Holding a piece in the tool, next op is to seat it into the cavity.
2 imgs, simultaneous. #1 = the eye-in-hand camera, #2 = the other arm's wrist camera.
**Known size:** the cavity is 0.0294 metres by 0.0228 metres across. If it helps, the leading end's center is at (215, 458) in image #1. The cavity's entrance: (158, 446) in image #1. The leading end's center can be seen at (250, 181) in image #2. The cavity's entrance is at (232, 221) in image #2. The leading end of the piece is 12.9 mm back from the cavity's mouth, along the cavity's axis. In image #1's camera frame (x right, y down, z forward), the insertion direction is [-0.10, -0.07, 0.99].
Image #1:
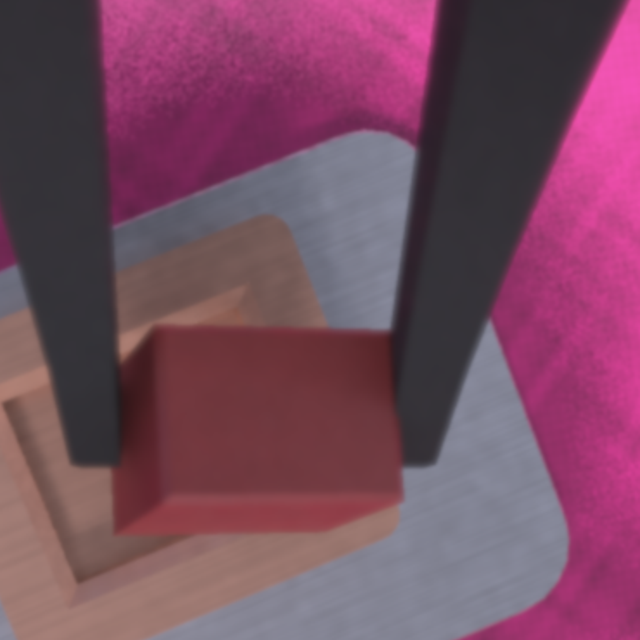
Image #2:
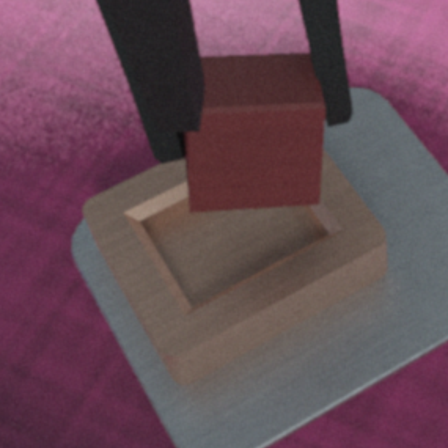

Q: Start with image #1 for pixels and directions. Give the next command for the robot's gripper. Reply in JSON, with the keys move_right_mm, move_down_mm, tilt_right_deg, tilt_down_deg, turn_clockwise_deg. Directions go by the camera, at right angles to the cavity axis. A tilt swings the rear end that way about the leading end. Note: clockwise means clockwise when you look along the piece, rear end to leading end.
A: {"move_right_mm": -5.0, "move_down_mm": -0.7, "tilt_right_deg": -9, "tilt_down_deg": 13, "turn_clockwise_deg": -22}
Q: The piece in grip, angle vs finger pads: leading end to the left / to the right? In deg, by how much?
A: left, 15°
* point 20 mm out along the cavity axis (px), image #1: (174, 454)
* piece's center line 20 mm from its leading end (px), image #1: (273, 419)
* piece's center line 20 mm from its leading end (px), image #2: (252, 93)
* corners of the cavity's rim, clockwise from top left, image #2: (137, 215), (271, 148), (328, 228), (190, 302)
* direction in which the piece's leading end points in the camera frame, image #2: [-0.08, 0.78, 0.62]
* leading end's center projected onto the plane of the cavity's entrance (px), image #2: (259, 220)
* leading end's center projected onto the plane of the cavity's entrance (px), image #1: (202, 452)
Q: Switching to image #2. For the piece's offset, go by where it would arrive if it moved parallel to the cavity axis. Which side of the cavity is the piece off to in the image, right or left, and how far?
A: Right, 5.0 mm
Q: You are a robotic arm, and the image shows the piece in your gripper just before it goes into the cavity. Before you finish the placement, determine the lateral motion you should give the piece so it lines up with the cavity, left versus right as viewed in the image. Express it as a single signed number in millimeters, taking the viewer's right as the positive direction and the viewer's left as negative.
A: -5.0 mm
